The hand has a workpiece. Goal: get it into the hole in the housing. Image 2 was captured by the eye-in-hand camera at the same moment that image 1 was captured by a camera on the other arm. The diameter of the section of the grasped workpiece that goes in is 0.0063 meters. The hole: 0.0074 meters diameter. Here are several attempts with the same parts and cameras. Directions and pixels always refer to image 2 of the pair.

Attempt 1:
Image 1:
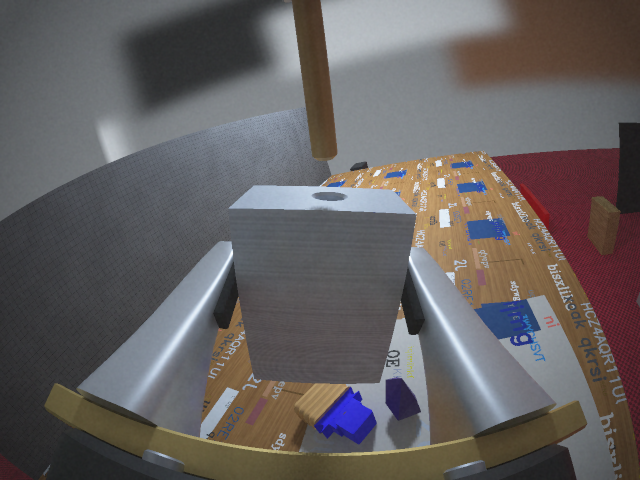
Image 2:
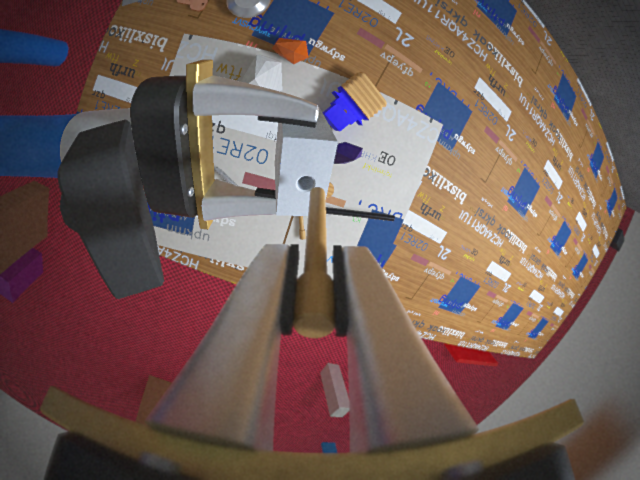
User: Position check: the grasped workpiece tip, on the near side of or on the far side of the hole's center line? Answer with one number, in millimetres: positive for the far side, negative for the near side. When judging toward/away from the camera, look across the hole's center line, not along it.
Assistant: 0
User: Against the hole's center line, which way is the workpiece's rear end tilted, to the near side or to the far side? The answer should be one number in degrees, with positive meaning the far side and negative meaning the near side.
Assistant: -11
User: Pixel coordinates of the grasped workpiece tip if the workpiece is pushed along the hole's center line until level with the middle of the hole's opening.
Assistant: [314, 181]

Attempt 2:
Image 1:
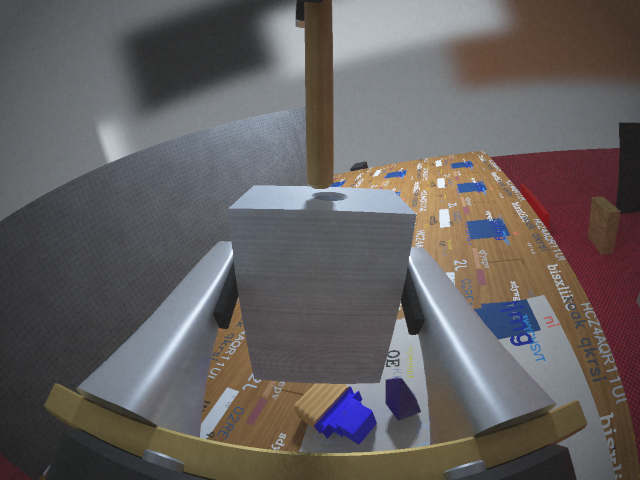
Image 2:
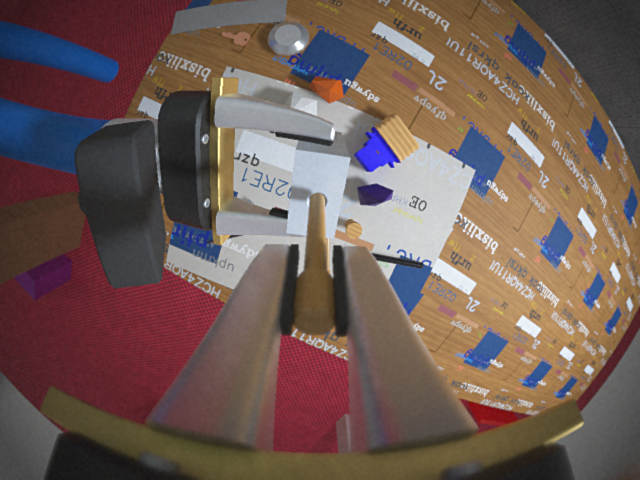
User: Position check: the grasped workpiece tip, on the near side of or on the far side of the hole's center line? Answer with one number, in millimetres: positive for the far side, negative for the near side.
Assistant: -2
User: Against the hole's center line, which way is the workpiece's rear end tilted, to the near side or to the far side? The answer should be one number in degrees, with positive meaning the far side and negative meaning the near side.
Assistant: -2
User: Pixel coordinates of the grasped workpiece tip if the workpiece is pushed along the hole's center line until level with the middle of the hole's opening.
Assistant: [317, 196]

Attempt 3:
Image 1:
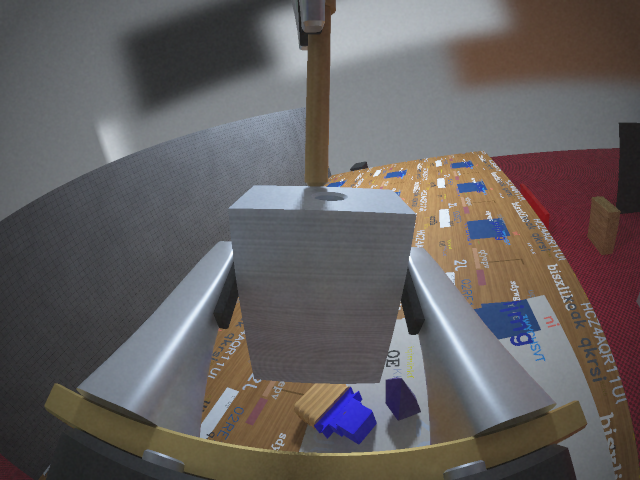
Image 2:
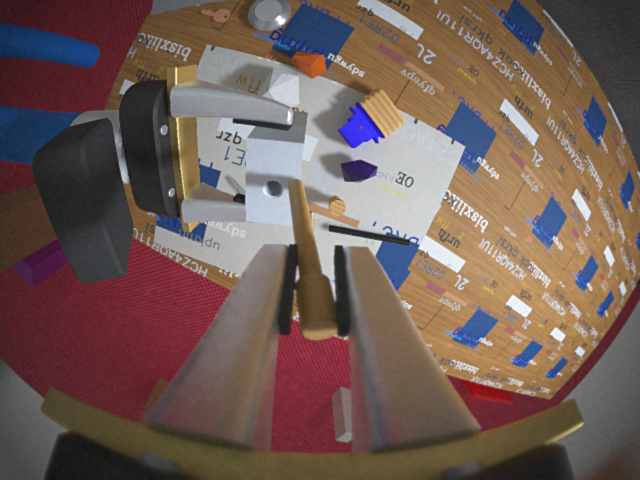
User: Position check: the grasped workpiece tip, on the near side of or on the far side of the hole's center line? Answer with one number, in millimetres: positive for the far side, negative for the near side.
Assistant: -4
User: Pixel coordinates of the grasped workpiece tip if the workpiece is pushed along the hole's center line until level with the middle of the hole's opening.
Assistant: [295, 184]

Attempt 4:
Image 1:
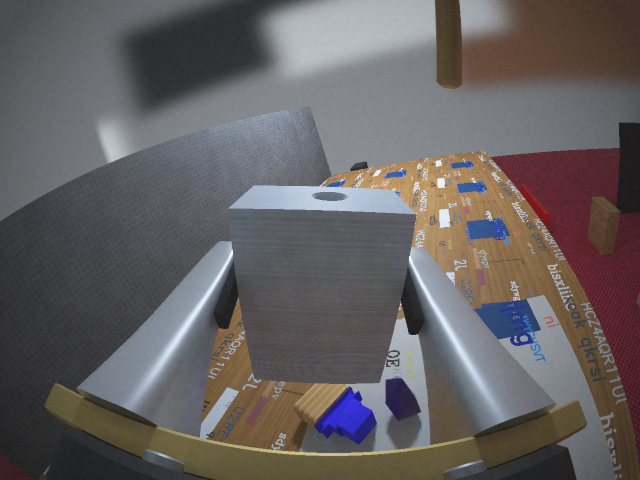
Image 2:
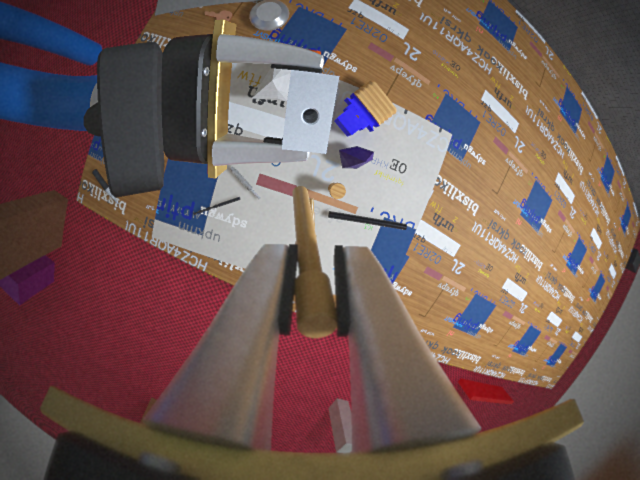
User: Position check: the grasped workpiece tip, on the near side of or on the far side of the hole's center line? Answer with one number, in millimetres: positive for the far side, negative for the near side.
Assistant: 25
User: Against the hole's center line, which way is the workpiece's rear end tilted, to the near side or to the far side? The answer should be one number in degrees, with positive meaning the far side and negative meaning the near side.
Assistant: 0
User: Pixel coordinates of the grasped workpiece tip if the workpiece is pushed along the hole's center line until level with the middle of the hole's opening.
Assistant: [298, 167]
